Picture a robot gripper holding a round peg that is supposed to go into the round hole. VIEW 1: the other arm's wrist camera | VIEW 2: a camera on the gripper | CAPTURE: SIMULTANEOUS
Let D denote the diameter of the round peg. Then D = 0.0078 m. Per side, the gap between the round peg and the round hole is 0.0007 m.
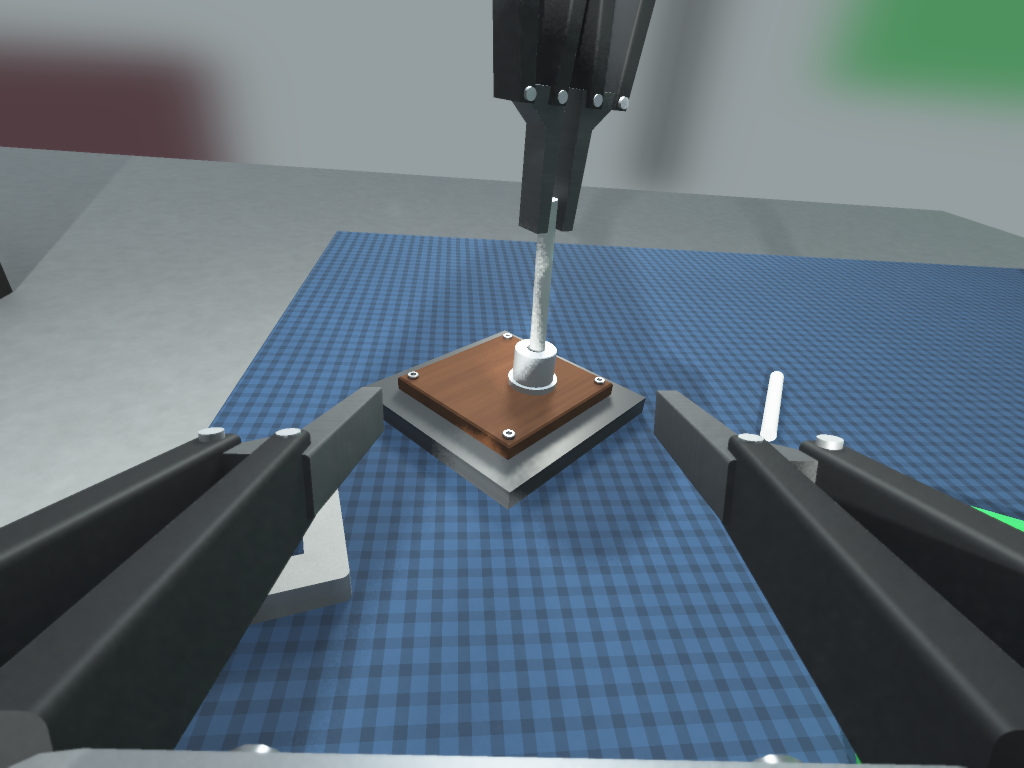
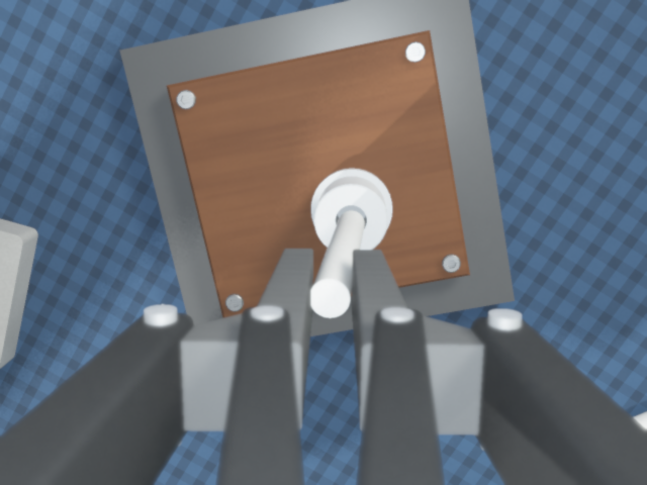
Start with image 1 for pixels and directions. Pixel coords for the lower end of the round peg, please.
[537, 346]

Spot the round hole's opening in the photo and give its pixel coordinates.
[536, 348]

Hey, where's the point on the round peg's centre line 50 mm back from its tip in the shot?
[545, 249]

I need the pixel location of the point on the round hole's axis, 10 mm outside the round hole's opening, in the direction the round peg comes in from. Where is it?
[538, 330]

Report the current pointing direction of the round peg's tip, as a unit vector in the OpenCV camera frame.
[-0.04, 0.84, 0.54]

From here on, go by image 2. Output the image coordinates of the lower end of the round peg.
[351, 224]

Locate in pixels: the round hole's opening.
[351, 220]

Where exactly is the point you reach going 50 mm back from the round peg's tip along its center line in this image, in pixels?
[338, 268]

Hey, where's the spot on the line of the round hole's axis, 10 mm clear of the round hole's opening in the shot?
[350, 227]

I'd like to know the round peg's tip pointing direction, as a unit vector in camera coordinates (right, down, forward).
[0.09, -0.23, 0.97]

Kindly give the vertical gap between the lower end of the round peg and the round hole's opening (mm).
1 mm

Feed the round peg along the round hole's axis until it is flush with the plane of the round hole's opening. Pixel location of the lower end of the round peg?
[351, 223]

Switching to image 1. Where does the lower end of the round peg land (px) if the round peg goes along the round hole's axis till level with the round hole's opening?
[537, 348]

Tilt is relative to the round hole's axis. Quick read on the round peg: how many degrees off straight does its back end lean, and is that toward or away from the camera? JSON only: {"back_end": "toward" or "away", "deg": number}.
{"back_end": "toward", "deg": 2}

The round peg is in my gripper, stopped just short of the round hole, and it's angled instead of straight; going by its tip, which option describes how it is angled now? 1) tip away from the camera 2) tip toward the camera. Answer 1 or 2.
1

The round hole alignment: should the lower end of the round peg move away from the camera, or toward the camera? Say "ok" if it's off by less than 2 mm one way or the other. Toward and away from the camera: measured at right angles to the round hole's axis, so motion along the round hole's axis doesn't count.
ok

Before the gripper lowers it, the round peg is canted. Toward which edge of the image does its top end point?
Left

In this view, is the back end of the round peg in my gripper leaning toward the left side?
Yes

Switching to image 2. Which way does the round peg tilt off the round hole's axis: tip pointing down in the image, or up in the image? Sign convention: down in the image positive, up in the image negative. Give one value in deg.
0

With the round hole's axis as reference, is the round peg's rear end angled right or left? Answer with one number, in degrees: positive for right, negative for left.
-3

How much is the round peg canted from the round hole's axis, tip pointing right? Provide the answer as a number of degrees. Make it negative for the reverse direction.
3
